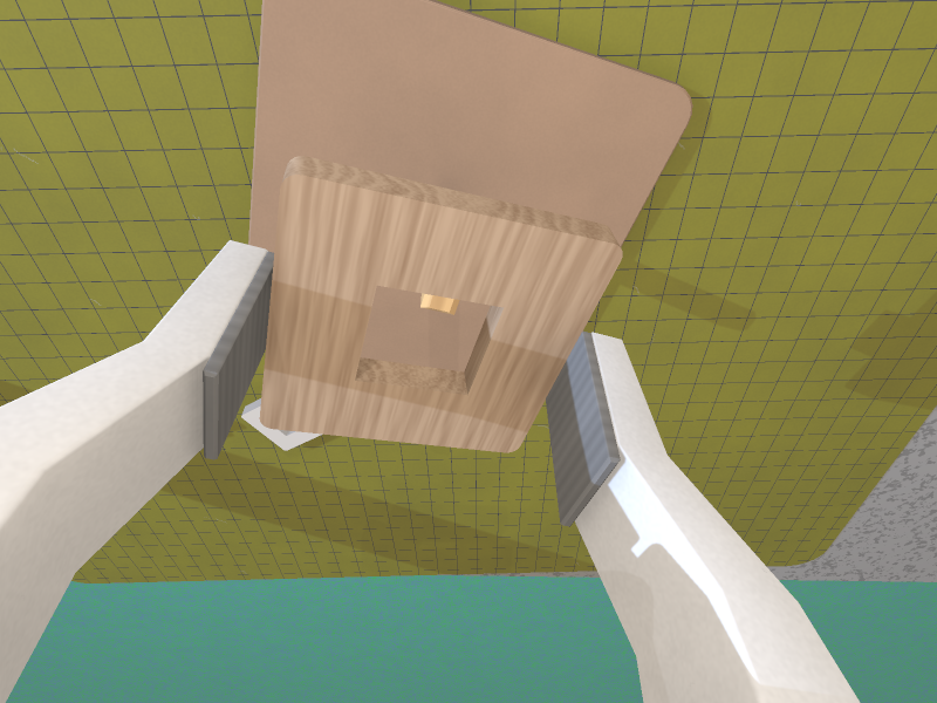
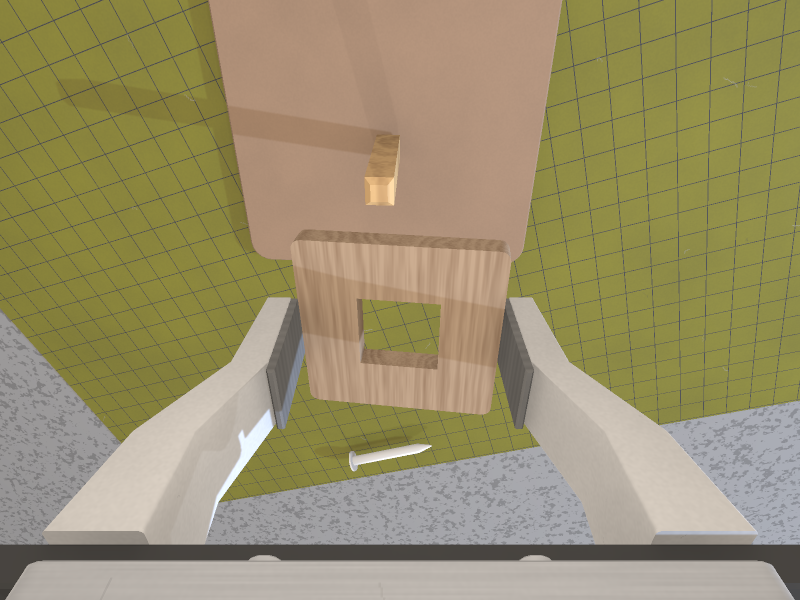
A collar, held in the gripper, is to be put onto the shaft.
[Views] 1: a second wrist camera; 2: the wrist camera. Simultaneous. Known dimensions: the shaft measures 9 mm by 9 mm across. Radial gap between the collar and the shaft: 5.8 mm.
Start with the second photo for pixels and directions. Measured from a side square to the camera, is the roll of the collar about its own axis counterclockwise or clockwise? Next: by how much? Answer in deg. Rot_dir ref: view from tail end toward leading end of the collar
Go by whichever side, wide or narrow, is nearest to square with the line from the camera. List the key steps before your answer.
Across its leading end, its midline runs from [308, 314] to [498, 328]
Square to the camera, that would run from [307, 301] to [495, 341]
So it's rolled about 10° counterclockwise
Final answer: 10° counterclockwise
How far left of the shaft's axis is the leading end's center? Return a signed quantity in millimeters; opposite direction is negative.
-10.5
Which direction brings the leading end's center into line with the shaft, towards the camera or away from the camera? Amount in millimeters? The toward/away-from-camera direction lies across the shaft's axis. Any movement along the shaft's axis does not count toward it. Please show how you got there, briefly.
The second photo: leading end at [401, 321], shaft at [379, 193]
The first photo: leading end at [424, 322], shaft at [441, 301]
Let g be the gap along the axis, d the offset away from the second photo's camera, and s the offset to the right in the second photo
s ≈ 10.5 mm
In the second photo it looks 30.8 mm out along the axis: 0.36 g + 0.93 d - 0.09 s = 30.8
In the first photo it looks 3.7 mm out along the axis: 0.59 g - 0.76 d - 0.28 s = 3.7
Solving: g = 36.8 mm, d = 19.9 mm
Final answer: 19.9 mm towards
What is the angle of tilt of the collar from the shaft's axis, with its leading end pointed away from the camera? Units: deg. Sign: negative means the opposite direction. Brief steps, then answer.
If it were straight, the collar would be seen about 35° from end-on
It's seen about 36° from end-on
Its tail end leans 36 - 35 = 1° away from the camera, so its leading end points towards the camera
Final answer: -1
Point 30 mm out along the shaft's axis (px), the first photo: [439, 386]
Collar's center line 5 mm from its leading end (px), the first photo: [426, 341]
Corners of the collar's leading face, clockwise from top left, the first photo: [287, 151], [616, 226], [511, 431], [263, 403]
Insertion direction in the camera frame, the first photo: [-0.02, -0.66, 0.75]
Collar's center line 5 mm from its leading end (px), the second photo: [399, 332]
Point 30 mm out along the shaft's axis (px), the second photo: [370, 236]
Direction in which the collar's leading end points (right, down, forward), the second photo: [0.13, -0.55, 0.83]
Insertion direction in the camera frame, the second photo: [0.04, -0.54, 0.84]
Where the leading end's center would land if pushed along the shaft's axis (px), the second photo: [405, 255]
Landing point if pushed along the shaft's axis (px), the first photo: [431, 220]
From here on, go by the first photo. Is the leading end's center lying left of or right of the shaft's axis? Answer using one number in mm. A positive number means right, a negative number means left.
-3.4
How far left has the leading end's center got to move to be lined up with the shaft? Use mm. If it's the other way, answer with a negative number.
-3.4
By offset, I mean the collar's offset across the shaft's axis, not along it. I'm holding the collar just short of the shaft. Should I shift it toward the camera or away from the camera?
I should shift it away from the camera.
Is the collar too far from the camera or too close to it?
Too close to the camera, by 22.3 mm.
